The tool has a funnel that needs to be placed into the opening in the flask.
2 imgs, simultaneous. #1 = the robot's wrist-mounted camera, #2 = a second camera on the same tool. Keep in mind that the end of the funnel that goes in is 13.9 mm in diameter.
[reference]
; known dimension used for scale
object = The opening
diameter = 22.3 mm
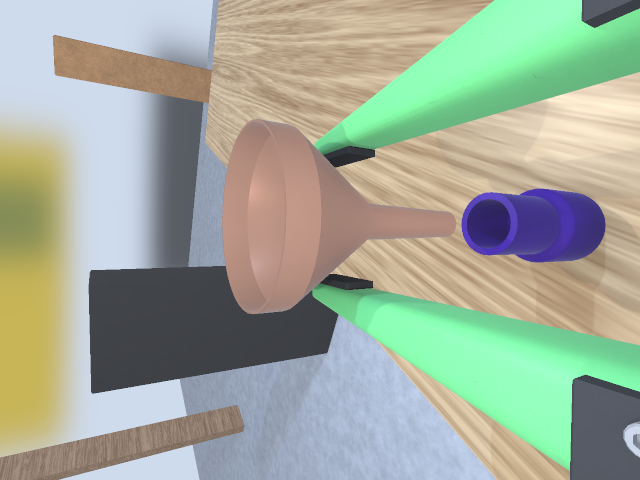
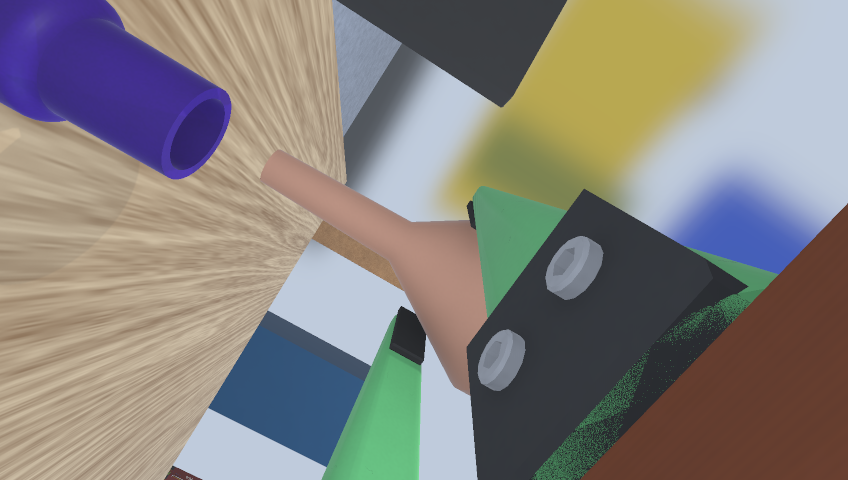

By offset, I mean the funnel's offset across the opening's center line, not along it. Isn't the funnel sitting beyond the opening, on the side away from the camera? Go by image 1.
Yes

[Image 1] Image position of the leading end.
x=445, y=224

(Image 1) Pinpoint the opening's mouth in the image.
x=487, y=223

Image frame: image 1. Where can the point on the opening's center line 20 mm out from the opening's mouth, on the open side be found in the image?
x=456, y=222

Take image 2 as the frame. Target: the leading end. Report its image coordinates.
x=271, y=165

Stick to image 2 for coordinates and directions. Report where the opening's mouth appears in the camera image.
x=199, y=135

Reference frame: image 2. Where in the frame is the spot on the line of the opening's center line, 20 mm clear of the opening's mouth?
x=264, y=173

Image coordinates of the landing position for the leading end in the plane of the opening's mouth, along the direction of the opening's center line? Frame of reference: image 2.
x=213, y=132

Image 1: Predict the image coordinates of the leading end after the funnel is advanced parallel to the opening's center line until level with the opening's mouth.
x=474, y=225

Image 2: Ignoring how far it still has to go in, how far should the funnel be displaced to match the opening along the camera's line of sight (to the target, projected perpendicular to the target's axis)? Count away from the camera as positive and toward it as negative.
-6.5 mm

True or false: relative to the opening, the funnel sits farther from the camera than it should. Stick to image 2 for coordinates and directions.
True
